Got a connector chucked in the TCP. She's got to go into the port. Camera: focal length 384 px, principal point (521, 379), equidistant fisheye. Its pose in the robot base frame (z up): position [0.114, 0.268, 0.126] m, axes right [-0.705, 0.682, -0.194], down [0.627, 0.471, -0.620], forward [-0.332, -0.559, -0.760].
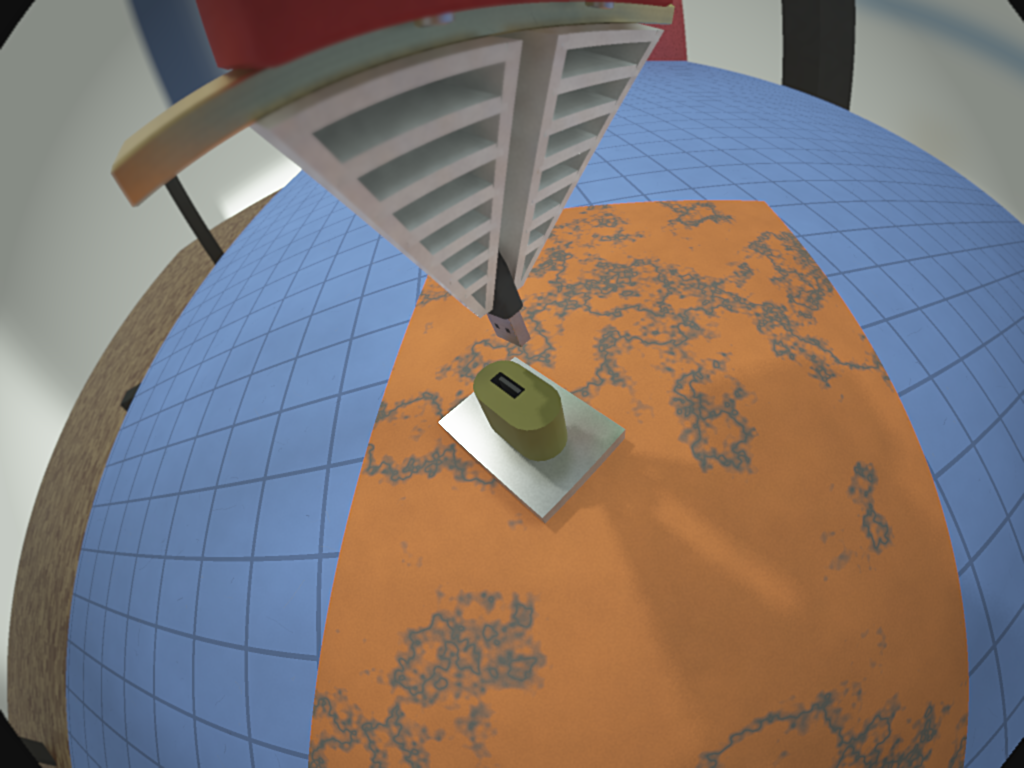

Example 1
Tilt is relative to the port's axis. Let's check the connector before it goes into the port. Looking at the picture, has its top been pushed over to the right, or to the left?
Left
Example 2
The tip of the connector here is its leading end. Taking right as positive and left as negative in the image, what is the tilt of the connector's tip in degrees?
6°
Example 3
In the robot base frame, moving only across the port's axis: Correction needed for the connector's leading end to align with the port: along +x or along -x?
+x
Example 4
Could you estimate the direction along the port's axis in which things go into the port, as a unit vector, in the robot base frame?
[0.00, 0.00, -1.00]
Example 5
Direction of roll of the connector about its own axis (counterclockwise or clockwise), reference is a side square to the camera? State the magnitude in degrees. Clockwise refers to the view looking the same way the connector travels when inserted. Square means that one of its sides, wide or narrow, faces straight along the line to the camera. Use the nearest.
counterclockwise, 28 degrees
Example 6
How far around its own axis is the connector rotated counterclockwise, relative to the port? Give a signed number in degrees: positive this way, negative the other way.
1
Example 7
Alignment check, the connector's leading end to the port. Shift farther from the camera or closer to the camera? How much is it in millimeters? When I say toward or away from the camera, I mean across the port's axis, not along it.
closer, 6.9 mm
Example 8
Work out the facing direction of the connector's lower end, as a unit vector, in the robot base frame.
[-0.02, 0.16, -0.99]
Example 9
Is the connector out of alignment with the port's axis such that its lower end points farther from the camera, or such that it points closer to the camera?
closer
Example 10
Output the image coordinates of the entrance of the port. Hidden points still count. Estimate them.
(507, 384)
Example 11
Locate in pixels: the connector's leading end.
(513, 337)
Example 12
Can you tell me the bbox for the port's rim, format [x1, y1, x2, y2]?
[489, 371, 525, 399]
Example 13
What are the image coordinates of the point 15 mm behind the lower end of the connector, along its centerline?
(496, 299)
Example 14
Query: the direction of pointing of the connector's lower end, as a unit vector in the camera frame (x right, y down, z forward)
[0.32, 0.67, 0.67]
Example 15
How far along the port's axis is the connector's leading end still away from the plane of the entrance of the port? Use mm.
12.5 mm
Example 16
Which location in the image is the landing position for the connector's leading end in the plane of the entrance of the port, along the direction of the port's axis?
(521, 363)
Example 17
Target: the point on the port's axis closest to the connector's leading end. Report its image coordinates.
(497, 359)
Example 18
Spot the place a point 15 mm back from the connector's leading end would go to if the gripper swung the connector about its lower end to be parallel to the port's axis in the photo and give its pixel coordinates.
(502, 301)
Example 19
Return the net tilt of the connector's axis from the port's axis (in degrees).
9 degrees
